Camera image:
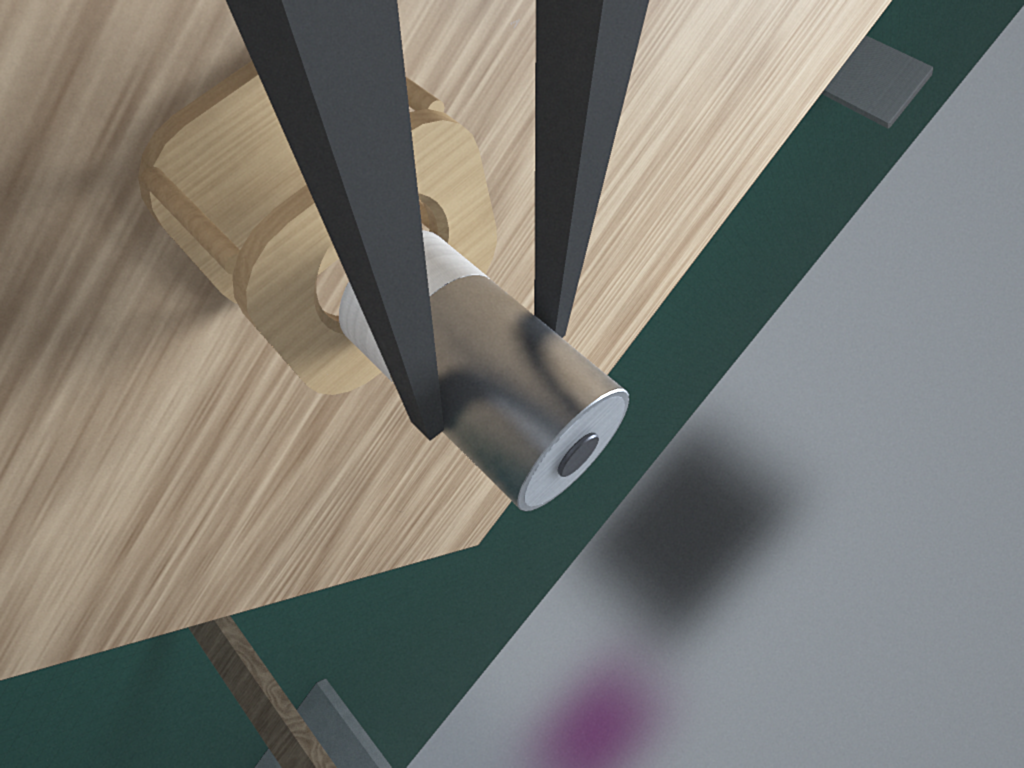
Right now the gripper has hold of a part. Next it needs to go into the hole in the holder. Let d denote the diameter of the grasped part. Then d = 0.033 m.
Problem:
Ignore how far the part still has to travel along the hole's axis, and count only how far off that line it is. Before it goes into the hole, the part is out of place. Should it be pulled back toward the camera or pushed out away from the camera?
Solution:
Pulled back
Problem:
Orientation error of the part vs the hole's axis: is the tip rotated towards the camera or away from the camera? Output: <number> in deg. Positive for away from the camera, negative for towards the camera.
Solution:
0
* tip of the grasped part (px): (395, 289)
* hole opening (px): (385, 267)
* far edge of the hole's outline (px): (416, 296)
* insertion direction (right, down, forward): [-0.68, -0.61, 0.40]
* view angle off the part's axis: 55°
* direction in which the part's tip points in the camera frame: [-0.68, -0.61, 0.40]
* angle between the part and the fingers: 90°
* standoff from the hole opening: 2.9 mm
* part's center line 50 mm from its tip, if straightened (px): (539, 419)
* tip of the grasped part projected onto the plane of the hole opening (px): (387, 282)
